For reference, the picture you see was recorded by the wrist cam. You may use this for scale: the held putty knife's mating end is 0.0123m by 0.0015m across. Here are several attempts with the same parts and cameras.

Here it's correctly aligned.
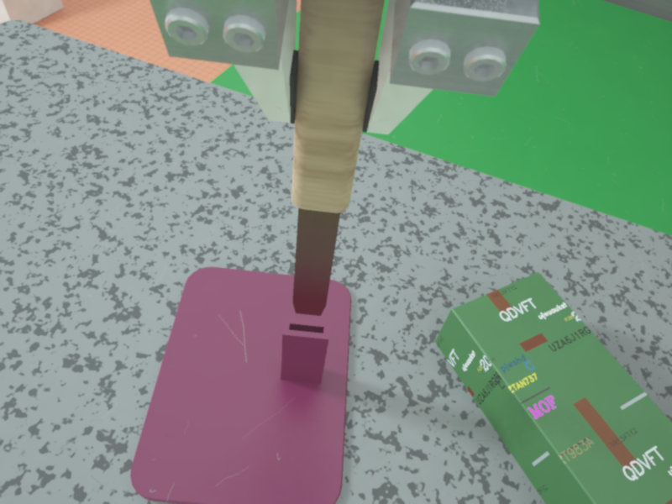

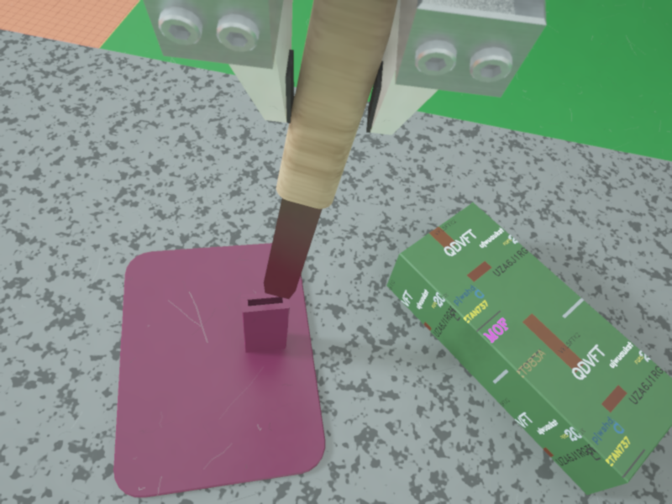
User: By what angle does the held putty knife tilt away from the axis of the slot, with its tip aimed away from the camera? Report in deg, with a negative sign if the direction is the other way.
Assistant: -1
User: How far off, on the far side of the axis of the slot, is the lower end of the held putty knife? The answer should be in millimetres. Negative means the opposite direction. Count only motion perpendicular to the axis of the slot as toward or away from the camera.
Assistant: -0.5
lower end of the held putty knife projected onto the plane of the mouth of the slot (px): [276, 302]
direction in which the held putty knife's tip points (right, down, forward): [-0.22, 0.54, 0.81]
